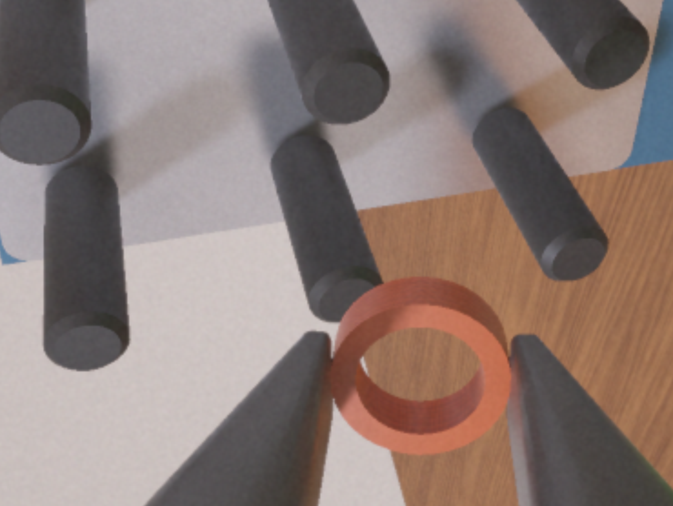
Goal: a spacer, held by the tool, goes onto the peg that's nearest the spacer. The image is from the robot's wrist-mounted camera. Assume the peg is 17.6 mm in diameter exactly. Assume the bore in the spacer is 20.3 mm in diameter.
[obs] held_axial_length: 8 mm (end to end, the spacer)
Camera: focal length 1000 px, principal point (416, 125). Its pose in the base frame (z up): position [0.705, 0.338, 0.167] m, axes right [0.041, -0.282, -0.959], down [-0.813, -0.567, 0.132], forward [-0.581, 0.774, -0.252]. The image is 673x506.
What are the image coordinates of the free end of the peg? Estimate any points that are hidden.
(348, 93)
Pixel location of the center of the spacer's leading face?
(420, 350)
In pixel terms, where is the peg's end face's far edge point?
(359, 119)
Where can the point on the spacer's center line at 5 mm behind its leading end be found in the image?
(420, 368)
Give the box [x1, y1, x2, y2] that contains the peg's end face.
[314, 62, 382, 122]
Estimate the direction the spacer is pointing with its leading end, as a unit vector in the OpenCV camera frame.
[0.01, -0.38, 0.92]
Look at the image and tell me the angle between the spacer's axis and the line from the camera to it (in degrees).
35
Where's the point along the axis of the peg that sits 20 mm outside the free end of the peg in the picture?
(375, 154)
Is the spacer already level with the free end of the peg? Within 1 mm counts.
no
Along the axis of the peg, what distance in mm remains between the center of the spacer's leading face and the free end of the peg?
49 mm
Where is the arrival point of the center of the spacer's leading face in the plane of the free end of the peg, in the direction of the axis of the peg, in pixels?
(351, 171)
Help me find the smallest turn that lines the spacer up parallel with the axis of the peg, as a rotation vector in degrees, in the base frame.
[17, 0, -13]
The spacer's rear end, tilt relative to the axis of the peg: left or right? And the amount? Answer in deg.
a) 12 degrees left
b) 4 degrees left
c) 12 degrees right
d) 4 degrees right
a
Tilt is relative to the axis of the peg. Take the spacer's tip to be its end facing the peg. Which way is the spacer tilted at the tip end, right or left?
Right
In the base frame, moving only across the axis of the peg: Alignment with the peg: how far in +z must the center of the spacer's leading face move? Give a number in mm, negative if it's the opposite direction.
1
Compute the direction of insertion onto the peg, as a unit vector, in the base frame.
[0.00, 1.00, 0.00]
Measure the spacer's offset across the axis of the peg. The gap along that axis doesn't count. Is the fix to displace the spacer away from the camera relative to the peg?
No
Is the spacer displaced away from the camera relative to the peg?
Yes
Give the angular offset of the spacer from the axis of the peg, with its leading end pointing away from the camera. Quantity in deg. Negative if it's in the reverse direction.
18
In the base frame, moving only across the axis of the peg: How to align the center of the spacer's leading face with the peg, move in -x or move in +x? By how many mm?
19 mm +x
